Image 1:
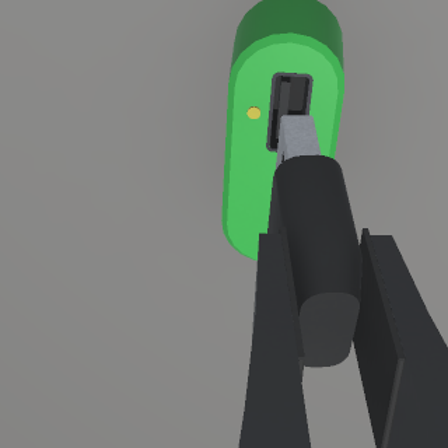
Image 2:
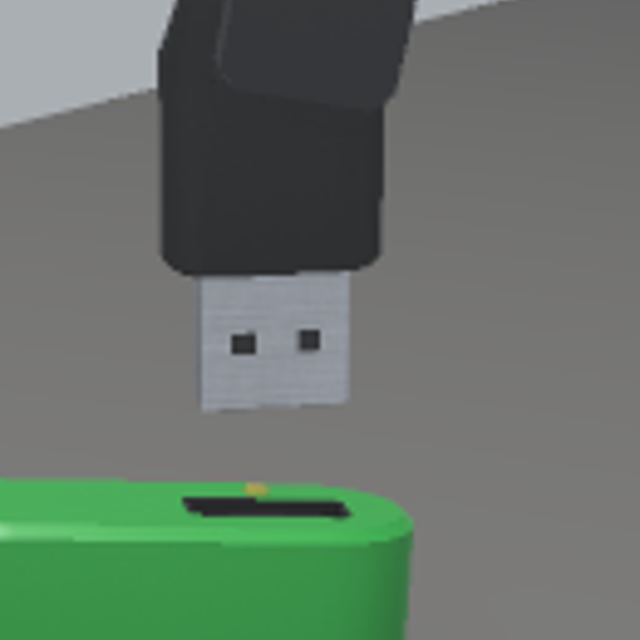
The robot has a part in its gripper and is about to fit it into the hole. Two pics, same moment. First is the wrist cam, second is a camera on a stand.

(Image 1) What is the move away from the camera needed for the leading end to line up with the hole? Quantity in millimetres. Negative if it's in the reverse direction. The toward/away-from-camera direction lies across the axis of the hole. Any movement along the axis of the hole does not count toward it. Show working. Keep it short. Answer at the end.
Image 1: leading end at (292, 149), hole at (289, 114)
Image 2: leading end at (271, 399), hole at (266, 508)
Let g be the gap along the axis, d the offset away from image 1's camera, and s the offset to the right in image 1
s ≈ 0.7 mm
In image 1 it looks 4.9 mm out along the axis: 0.5 g + 0.86 d = 4.9
In image 2 it looks 8.8 mm out along the axis: 0.97 g - 0.06 d - 0.23 s = 8.8
Solving: g = 9.3 mm, d = 0.3 mm
Answer: -0.3

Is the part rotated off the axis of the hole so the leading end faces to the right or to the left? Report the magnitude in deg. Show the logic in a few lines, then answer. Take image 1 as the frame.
Leading end at (292, 149)
30 mm back along its center line: (320, 301)
If it were straight, that would be at (288, 284)
The difference has a component of 32.9 px to the right
At about 8.31 px/mm, that's 32.9 / 8.31 = 4.0 mm
Its rear end leans asin(4.0 / 30) = 8° that way, so its leading end points to the left
Answer: left, 8°

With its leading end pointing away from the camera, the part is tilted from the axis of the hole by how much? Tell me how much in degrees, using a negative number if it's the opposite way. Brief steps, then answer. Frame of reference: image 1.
Leading end at (292, 149)
30 mm back along its center line: (320, 301)
If it were straight, that would be at (288, 284)
The difference has a component of 17.7 px further from the camera
At about 6.23 px/mm, that's 17.7 / 6.23 = 2.8 mm
Its rear end leans asin(2.8 / 30) = 5° that way, so its leading end points nearer to the camera
Answer: -5

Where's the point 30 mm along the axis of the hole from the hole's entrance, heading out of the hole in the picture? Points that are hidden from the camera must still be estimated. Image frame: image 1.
(284, 235)

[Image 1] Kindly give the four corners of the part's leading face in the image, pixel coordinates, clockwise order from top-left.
(280, 114), (313, 114), (303, 181), (273, 182)

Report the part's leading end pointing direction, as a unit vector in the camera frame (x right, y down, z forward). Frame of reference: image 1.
[-0.03, -0.75, 0.66]

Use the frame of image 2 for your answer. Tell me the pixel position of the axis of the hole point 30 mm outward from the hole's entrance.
(289, 143)

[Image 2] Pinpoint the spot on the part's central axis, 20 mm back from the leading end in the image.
(271, 162)

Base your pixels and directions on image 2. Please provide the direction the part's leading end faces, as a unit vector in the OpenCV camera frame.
[-0.01, 0.94, 0.35]

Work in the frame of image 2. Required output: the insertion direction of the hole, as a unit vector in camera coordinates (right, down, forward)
[-0.07, 0.98, 0.20]

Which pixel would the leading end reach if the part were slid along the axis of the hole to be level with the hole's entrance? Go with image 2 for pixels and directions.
(264, 510)

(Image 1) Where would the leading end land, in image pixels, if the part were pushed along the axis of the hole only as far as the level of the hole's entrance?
(293, 116)

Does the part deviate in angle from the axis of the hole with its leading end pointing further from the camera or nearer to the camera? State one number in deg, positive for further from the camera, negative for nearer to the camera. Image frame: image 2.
9

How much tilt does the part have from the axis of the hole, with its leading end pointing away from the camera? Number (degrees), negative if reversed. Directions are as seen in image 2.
9

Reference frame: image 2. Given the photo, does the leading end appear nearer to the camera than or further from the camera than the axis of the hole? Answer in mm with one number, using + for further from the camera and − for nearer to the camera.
-0.8

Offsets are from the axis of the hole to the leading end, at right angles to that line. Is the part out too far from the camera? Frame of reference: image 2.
No
